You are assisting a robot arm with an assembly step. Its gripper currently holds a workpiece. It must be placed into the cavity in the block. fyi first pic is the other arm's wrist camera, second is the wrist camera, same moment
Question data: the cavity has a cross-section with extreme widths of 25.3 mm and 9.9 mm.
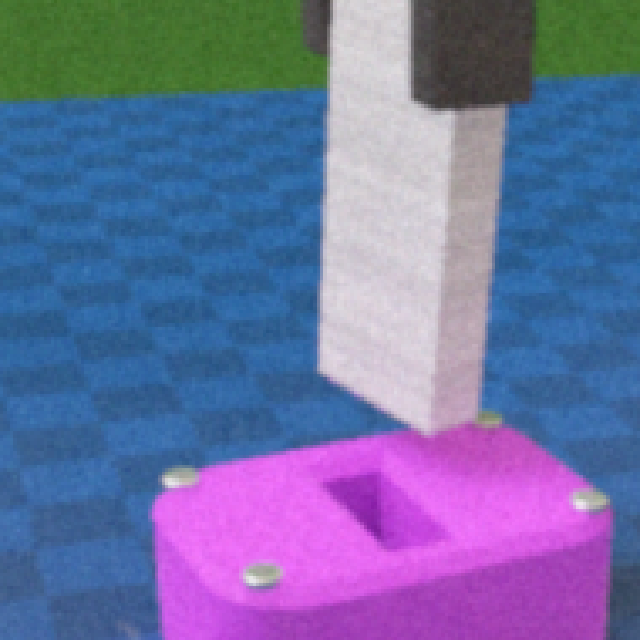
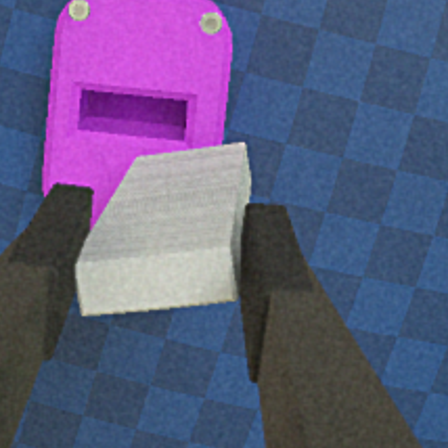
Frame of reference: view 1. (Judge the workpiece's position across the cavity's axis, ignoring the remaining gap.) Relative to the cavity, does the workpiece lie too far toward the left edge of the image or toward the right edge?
It lies too far toward the right edge.
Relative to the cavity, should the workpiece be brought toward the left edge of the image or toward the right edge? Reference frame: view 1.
It should be brought toward the left edge.
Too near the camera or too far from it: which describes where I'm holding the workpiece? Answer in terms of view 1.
Too far from it.
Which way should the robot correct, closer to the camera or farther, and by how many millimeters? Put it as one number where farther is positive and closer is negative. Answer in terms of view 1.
-18 mm
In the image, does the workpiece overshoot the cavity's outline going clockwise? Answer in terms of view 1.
No.
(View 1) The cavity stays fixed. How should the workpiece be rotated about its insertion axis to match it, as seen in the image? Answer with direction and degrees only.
clockwise 15 degrees
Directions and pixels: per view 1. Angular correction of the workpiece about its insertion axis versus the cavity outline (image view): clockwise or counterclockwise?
clockwise
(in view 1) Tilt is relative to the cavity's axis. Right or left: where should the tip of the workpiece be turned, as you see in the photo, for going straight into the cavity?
right
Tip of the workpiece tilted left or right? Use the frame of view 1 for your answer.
Left
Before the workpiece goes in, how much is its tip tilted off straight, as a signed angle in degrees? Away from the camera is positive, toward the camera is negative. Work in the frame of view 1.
+4°
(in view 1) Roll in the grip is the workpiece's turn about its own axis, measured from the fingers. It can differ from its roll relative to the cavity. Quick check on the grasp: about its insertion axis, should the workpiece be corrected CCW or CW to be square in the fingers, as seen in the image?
CW
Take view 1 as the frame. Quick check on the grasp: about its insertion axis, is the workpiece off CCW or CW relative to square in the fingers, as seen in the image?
CCW
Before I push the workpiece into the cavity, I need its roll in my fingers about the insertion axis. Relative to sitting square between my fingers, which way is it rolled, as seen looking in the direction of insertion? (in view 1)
Counterclockwise
